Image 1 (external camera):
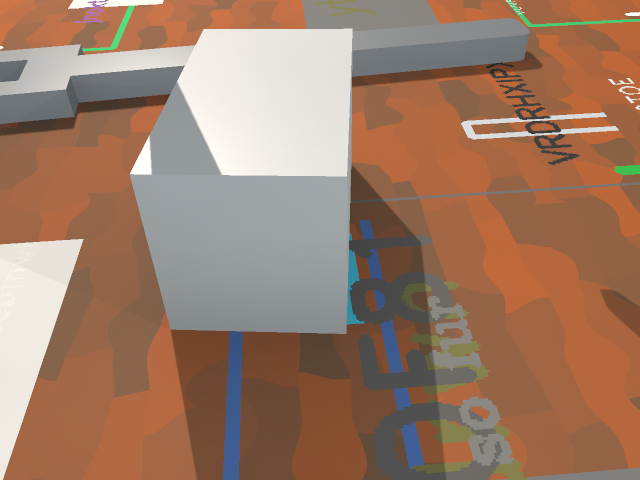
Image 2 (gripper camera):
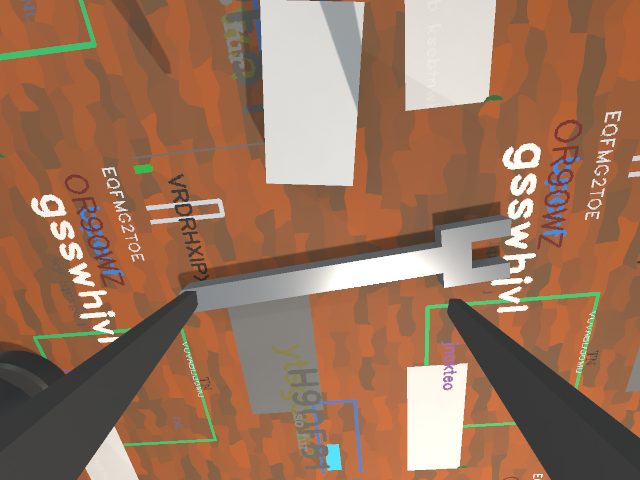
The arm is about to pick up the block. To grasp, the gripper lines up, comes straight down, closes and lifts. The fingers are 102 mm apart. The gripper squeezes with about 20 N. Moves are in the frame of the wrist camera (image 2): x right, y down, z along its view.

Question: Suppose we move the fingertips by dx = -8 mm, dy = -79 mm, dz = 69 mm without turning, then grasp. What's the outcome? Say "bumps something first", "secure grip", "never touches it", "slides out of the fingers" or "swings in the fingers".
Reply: secure grip
